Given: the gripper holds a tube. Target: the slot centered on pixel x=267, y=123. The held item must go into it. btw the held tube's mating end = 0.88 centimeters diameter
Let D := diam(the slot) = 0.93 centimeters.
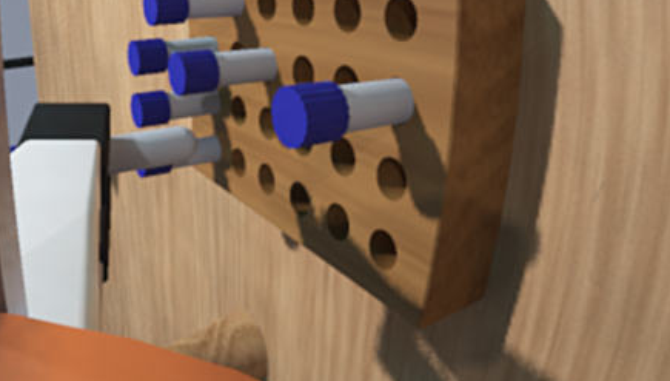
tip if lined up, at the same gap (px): [182, 136]
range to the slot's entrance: 15.6 cm
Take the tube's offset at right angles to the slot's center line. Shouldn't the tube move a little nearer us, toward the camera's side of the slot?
No
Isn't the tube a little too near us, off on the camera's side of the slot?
Yes
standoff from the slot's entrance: 25.6 mm
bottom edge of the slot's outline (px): [270, 140]
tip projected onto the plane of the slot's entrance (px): [283, 127]
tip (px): [195, 141]
